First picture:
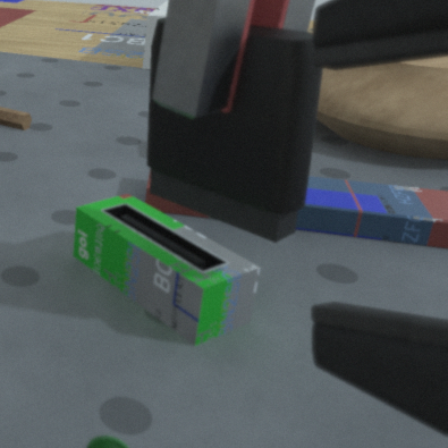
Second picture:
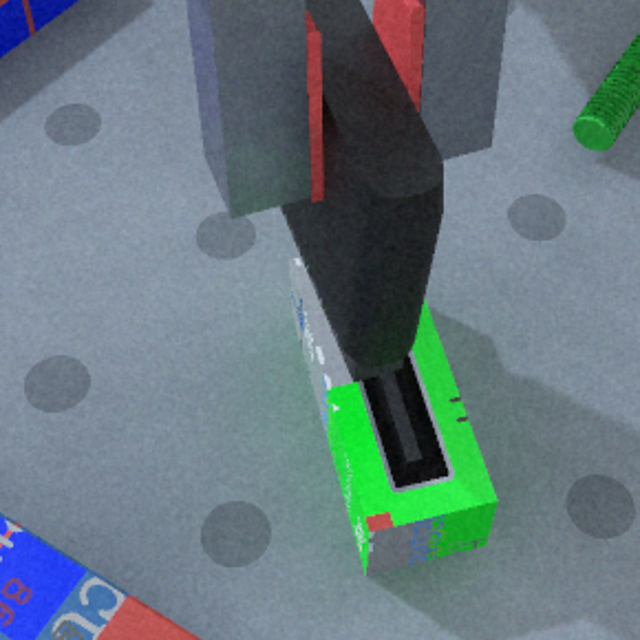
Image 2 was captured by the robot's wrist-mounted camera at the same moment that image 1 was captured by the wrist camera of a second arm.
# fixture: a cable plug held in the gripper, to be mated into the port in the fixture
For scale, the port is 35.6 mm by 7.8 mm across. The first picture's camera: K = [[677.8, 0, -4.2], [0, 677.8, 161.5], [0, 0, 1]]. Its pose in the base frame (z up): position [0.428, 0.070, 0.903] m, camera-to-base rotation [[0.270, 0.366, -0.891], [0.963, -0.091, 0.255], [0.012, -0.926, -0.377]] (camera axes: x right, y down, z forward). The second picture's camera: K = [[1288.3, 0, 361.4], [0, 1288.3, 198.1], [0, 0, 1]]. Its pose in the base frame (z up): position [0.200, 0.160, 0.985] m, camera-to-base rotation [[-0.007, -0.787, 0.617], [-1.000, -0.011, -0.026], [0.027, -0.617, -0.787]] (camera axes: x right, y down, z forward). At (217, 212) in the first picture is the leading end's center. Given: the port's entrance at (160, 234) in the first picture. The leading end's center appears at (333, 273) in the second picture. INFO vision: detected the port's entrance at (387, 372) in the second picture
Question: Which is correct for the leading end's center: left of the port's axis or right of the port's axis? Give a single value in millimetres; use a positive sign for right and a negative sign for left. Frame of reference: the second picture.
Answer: -8.4
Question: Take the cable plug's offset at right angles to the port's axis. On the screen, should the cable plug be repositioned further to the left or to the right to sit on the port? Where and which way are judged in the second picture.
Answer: It should be repositioned further to the right.
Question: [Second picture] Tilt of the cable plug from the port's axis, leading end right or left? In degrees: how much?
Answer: 3° left
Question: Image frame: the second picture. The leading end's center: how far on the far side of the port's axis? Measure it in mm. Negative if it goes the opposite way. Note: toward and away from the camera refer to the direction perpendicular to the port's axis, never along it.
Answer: 9.8
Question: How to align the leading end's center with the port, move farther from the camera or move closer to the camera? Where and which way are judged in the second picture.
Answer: Closer
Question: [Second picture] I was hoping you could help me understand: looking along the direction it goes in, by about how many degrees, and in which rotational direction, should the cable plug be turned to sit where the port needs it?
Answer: 6° clockwise
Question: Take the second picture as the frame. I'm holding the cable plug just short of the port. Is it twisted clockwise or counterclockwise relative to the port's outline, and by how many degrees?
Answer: Counterclockwise, 6 degrees.
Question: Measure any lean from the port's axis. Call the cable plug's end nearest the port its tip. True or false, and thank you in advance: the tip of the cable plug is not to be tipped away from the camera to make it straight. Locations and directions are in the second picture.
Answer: True
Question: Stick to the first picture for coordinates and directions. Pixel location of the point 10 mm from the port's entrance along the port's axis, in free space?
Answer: (164, 198)
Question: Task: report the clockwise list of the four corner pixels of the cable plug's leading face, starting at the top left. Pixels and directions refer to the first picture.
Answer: (149, 193), (168, 186), (295, 233), (275, 243)
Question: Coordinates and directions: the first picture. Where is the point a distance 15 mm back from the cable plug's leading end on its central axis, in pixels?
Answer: (221, 151)
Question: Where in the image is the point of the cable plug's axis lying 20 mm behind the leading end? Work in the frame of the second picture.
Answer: (342, 190)
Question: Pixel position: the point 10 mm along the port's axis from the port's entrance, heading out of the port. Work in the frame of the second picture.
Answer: (390, 335)
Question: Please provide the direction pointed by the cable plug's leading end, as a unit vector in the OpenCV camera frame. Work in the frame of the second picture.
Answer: [-0.08, 0.59, 0.80]
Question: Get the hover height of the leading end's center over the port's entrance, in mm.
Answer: 10.2
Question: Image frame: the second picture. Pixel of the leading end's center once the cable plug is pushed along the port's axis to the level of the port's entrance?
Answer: (333, 312)
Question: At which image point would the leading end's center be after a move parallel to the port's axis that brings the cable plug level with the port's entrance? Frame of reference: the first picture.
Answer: (211, 250)
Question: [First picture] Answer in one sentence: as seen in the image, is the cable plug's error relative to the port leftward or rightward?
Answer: Its error is rightward.
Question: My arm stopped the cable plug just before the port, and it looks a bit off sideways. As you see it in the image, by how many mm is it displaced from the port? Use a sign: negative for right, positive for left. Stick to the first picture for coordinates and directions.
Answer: -12.2 mm
